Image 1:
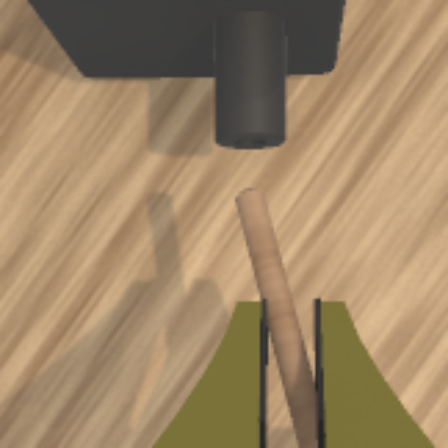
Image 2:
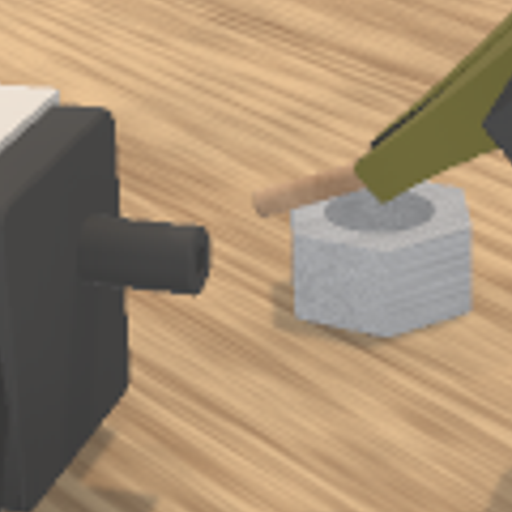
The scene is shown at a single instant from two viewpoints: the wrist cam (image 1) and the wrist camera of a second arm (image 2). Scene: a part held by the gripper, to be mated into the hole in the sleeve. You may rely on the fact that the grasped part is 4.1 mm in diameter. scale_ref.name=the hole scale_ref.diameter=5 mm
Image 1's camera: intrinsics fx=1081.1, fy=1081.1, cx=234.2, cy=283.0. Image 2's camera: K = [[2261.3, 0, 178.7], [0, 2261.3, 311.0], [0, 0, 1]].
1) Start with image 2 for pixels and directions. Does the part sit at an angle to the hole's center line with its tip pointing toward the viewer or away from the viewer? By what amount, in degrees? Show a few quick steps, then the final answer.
If it were straight, the part would be seen about 73° from end-on
It's seen about 79° from end-on
Its back end leans 79 - 73 = 6° away from the viewer, so its tip points toward the viewer
Answer: 6 deg toward

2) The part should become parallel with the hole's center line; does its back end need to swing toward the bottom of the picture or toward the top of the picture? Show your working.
Tip at x=255, y=205
10 mm back along its center line: x=319, y=187
If it were straight, that would be at x=319, y=211
The difference has a component of 24.3 px toward the top of the picture
At about 6.72 px/mm, that's 24.3 / 6.72 = 3.6 mm
Its back end leans asin(3.6 / 10) = 21° that way, so its tip points toward the bottom of the picture
Answer: Down

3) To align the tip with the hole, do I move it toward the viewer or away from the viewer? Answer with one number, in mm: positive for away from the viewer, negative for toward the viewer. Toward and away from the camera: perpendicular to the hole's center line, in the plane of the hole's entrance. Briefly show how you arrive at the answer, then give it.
Image 2: tip at x=255, y=205, hole at x=200, y=261
Image 1: tip at x=248, y=193, hole at x=250, y=142
Let g be the gap along the axis, d the offset away from image 2's camera, and s the offset downward in image 2
s ≈ -9.2 mm
In image 2 it looks 7.4 mm out along the axis: 0.95 g + 0.31 d = 7.4
In image 1 it looks -0.3 mm across the axis (right is positive): 0.92 d - 0.39 s = -0.3
Solving: g = 9.2 mm, d = -4.2 mm
Answer: 4.2
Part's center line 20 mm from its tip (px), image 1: x=283, y=324
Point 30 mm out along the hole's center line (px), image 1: x=252, y=343
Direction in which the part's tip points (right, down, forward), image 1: [-0.22, -0.90, 0.37]
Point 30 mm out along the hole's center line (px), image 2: x=390, y=280
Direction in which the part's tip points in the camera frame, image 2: [-0.94, 0.26, 0.23]
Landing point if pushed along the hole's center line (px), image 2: x=198, y=200
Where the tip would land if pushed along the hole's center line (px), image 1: x=248, y=128

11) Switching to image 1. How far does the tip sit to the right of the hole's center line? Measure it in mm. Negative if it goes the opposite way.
-0.3
